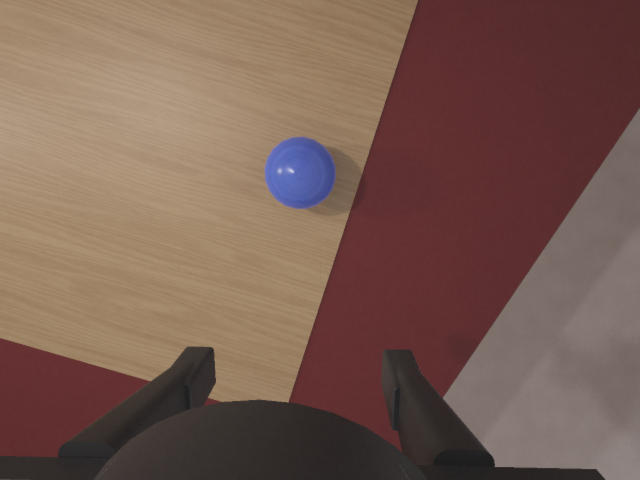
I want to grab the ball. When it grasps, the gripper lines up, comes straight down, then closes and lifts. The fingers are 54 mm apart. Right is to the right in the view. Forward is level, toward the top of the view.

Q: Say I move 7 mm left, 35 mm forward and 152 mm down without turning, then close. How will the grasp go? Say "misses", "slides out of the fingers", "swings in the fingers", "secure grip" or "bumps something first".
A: slides out of the fingers

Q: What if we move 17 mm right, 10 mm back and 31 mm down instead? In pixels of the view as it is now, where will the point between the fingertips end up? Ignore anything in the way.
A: (345, 351)

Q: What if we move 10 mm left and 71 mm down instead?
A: (290, 293)
